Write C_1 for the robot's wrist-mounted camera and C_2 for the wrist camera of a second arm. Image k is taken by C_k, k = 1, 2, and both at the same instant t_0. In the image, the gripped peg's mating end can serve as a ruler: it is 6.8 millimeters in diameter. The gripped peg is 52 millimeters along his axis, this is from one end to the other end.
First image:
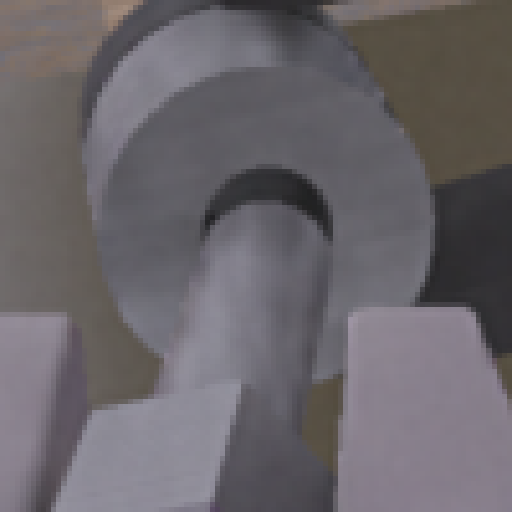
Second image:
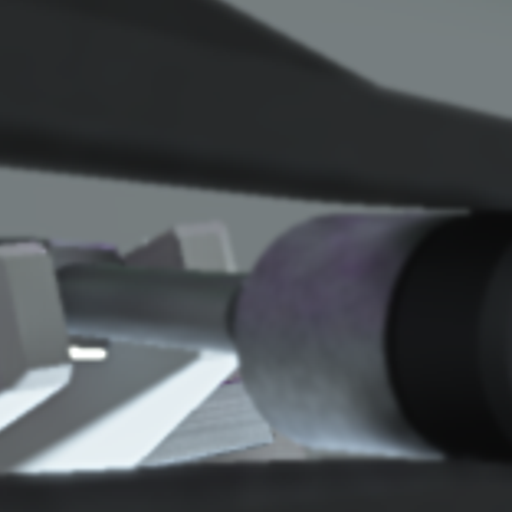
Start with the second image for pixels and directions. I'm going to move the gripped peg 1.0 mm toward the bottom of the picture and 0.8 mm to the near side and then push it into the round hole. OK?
No. Swing the gripped peg's tail end 9 degrees to the near side, pivoting on its tip. Then make that move, and guide it straight in.
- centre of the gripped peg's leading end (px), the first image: (266, 266)
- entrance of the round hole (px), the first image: (267, 230)
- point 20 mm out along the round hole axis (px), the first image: (307, 336)
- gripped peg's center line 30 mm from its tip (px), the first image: (215, 457)
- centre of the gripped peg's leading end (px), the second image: (266, 316)
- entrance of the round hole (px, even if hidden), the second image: (337, 330)
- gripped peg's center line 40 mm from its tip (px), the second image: (66, 297)
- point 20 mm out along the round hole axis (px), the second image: (181, 325)
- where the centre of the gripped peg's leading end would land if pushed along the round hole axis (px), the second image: (347, 318)
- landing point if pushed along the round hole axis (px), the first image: (248, 216)
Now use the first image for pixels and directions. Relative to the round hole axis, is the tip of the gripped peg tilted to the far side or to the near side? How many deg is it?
far side, 3 degrees
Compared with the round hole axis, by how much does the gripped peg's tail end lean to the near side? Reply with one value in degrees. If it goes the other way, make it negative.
3
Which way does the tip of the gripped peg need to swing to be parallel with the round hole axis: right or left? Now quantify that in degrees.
left, 9 degrees
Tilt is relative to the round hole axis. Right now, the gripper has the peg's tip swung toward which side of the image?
Right
